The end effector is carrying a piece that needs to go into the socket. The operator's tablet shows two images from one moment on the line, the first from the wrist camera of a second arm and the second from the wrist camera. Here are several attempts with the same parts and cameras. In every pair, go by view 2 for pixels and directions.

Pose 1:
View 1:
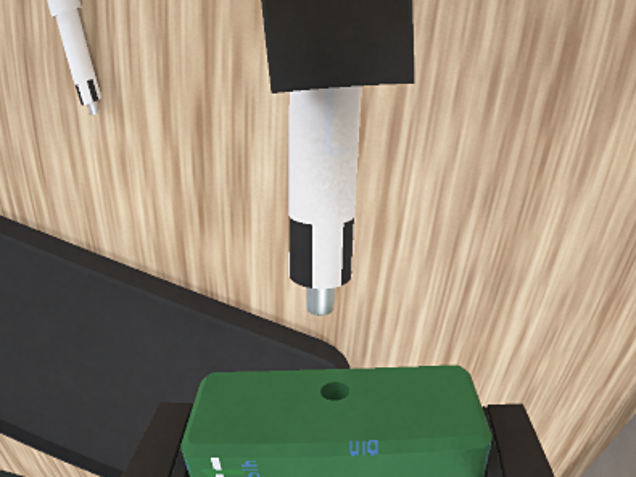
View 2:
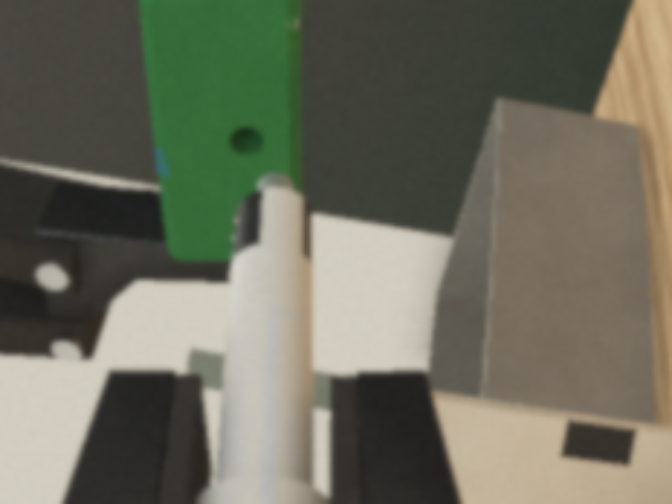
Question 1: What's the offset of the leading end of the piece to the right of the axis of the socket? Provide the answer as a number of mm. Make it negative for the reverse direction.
3.4
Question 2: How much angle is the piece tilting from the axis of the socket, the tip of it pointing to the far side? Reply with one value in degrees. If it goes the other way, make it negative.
-3
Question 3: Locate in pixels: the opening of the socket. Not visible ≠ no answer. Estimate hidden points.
(246, 141)
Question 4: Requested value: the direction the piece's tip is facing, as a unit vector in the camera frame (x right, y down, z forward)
[-0.01, -0.68, 0.73]

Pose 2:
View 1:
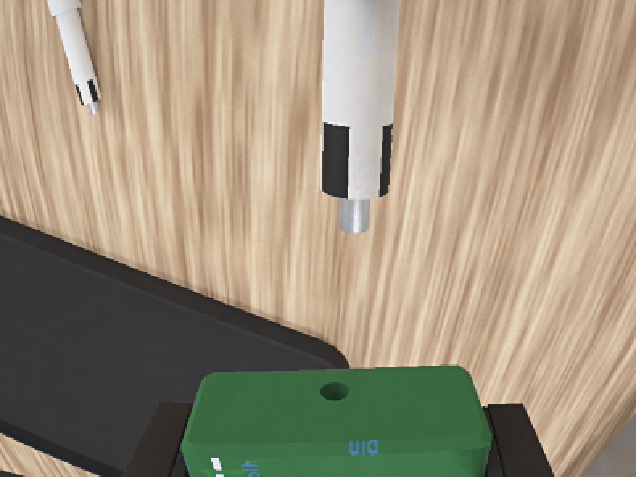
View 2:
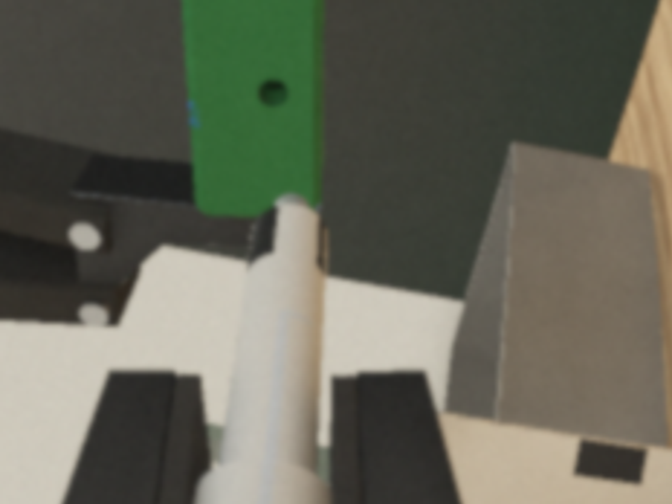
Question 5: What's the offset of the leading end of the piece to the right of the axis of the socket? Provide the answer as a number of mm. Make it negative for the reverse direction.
3.5
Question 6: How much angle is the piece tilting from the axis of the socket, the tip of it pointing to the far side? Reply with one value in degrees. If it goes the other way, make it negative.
-2
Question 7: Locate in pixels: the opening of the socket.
(273, 93)
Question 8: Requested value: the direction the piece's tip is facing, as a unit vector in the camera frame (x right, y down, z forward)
[0.03, -0.60, 0.80]

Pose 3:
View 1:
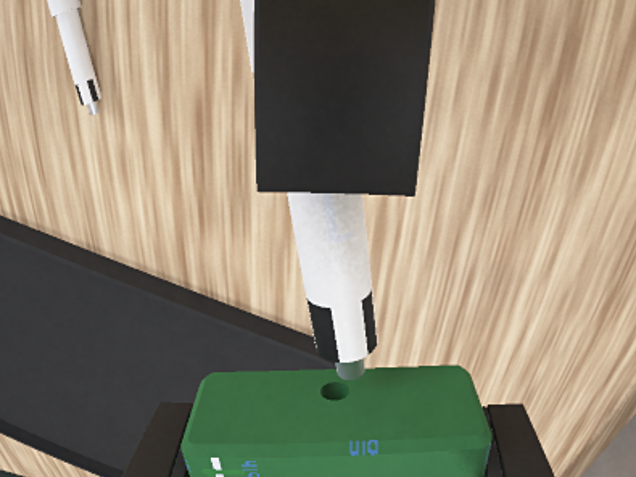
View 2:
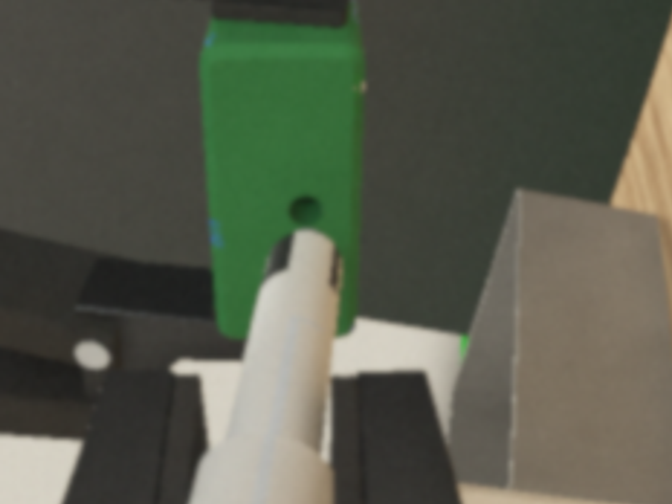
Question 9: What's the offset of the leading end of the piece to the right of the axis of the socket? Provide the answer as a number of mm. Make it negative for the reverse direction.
0.3
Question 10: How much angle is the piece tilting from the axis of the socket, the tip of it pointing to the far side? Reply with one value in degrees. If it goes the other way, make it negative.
6
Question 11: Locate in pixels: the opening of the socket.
(306, 211)
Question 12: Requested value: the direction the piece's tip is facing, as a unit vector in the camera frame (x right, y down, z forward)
[0.07, -0.46, 0.88]

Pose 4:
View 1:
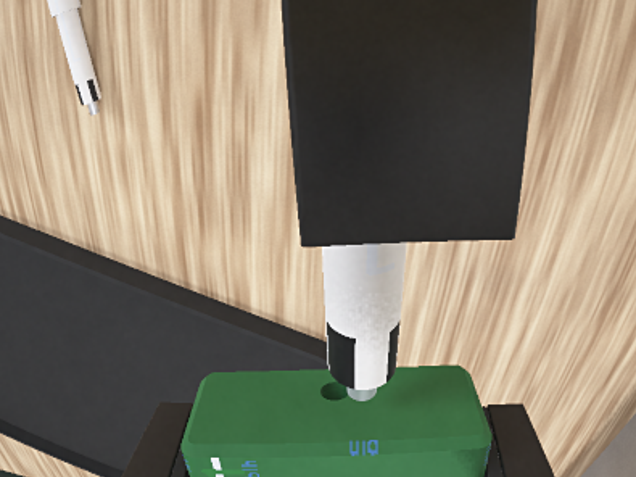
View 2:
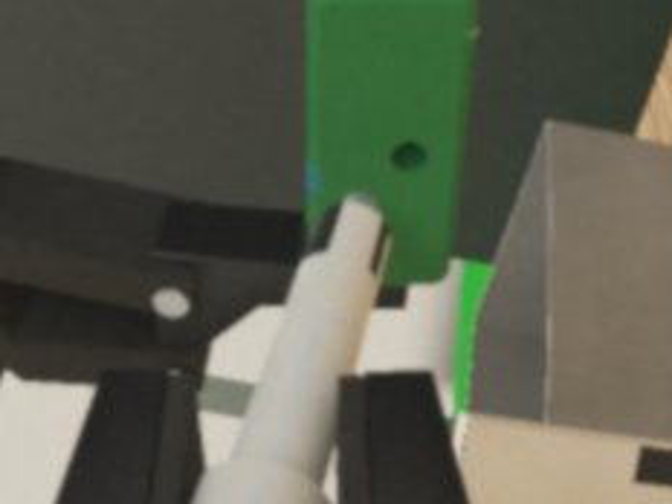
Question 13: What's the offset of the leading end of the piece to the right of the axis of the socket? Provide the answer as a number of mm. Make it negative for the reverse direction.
-5.5
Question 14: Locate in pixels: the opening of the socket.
(409, 157)
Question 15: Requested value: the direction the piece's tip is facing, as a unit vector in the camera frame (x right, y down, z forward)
[0.22, -0.61, 0.77]

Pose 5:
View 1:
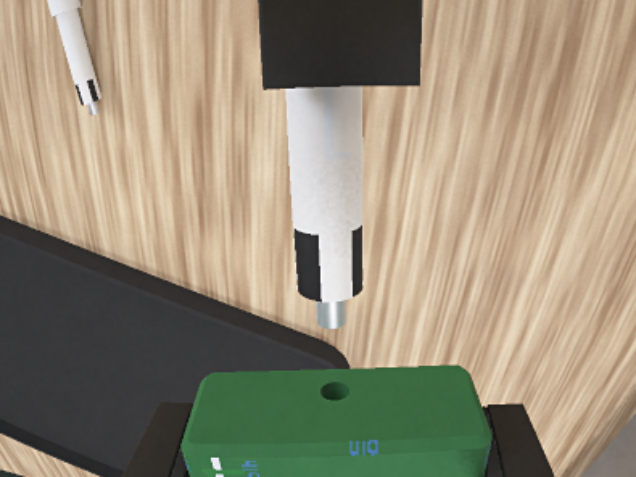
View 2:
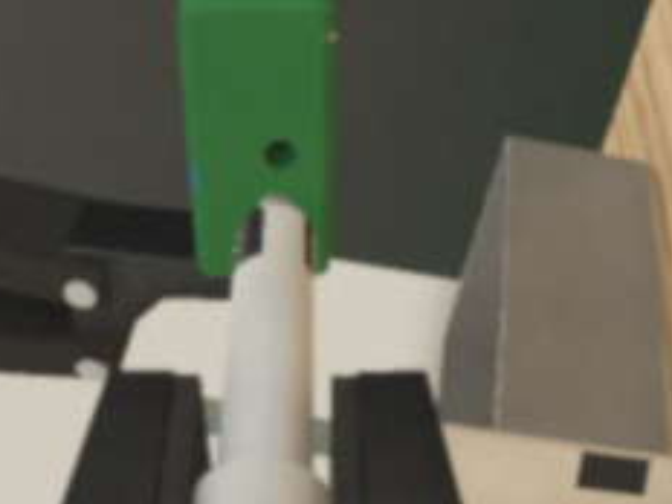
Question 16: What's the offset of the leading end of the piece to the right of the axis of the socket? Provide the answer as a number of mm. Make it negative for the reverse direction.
0.0
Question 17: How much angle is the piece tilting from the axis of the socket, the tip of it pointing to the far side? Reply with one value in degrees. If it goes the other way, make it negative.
0
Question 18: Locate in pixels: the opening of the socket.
(280, 154)
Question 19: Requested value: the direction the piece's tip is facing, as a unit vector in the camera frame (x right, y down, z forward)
[-0.01, -0.60, 0.80]
